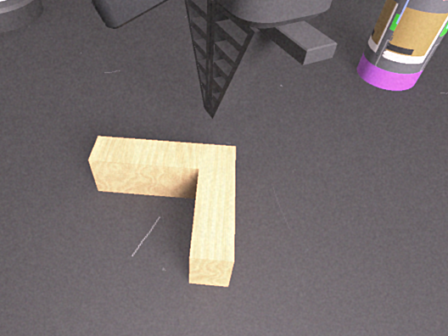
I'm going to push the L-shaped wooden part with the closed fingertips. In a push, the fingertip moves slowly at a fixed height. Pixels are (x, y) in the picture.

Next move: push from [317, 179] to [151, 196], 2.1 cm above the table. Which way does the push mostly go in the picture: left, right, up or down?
left

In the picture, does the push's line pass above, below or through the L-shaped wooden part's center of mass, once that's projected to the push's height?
Below it

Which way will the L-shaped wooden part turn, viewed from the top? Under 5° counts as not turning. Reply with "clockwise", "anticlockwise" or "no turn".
clockwise
